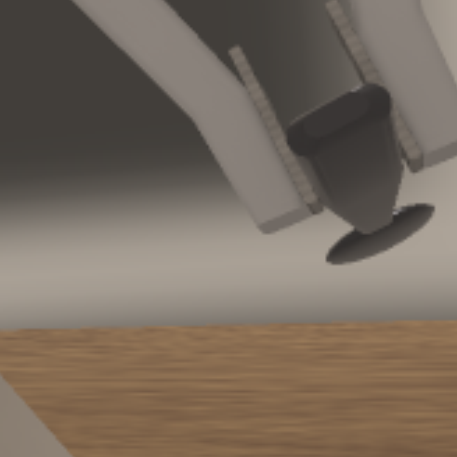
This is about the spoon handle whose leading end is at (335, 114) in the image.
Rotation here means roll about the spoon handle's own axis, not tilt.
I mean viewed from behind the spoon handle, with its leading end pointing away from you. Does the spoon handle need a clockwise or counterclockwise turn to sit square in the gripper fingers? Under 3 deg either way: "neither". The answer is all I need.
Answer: counterclockwise
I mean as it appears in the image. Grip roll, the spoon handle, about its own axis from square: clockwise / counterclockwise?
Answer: counterclockwise
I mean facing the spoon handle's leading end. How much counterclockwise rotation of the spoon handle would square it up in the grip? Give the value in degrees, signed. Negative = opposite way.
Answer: -5
